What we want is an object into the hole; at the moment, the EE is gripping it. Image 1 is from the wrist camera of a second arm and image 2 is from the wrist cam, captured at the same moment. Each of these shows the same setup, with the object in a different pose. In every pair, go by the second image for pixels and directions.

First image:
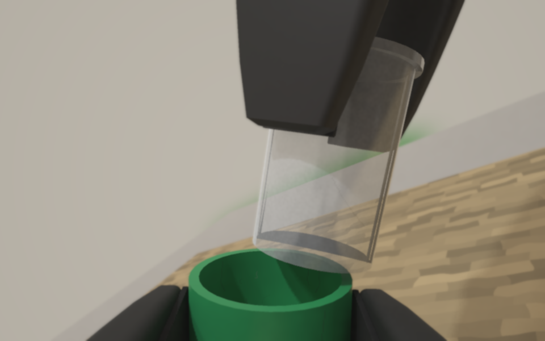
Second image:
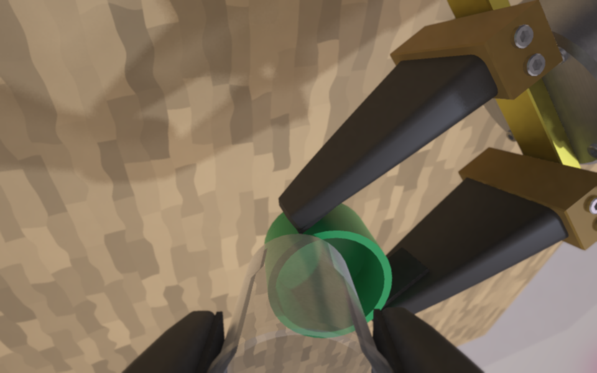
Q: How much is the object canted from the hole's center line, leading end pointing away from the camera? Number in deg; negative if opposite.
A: +8
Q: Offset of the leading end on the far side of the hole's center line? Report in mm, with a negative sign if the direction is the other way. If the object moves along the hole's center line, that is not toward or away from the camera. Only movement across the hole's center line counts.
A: -7.5
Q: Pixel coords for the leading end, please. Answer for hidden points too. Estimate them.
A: (297, 283)
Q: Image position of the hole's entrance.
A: (330, 287)

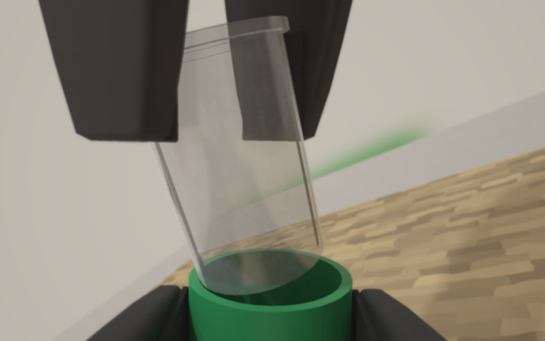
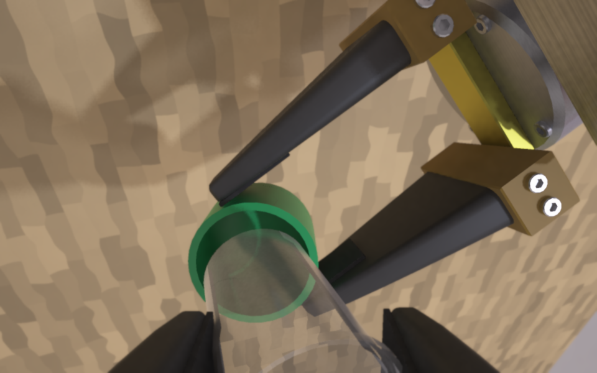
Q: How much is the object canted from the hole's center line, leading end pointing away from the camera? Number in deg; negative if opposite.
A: -1
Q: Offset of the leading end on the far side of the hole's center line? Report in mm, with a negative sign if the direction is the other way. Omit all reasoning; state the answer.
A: +1.1
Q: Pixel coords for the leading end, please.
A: (258, 277)
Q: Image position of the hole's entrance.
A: (253, 265)

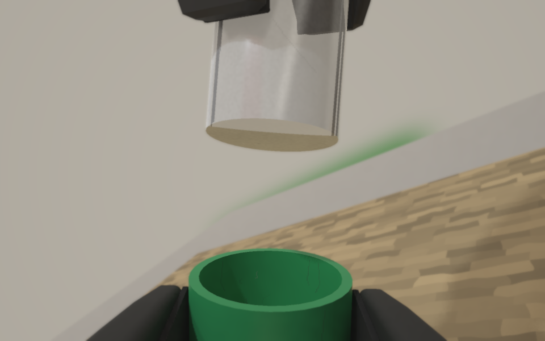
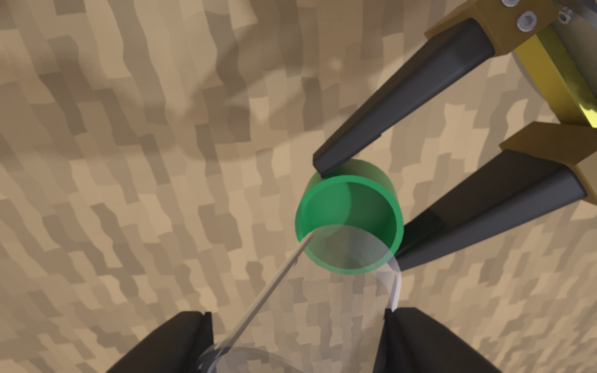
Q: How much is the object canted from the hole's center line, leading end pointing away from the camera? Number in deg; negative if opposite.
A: -6
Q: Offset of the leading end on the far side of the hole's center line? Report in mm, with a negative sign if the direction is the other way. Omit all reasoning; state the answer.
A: 0.0
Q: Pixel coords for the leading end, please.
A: (345, 272)
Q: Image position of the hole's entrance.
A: (348, 227)

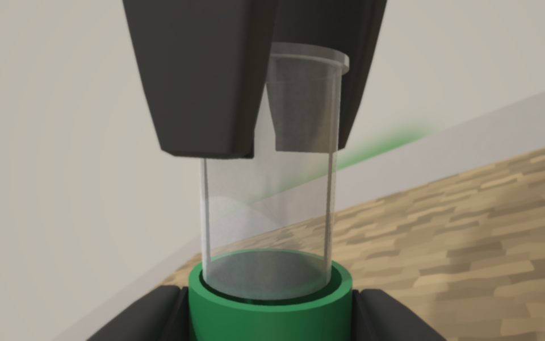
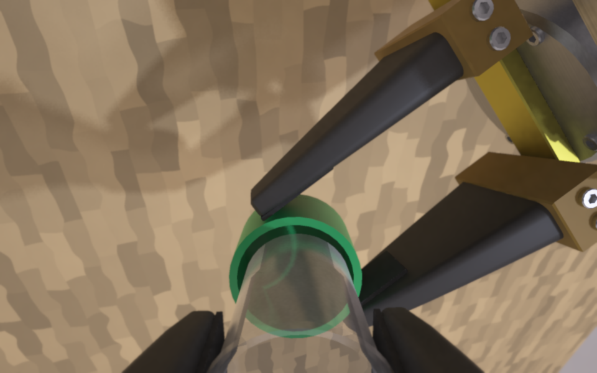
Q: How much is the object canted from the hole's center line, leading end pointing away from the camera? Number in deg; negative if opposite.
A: 0
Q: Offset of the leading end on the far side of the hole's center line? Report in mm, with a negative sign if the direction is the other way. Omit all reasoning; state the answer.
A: +0.7
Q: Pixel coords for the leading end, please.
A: (297, 283)
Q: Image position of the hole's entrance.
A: (295, 280)
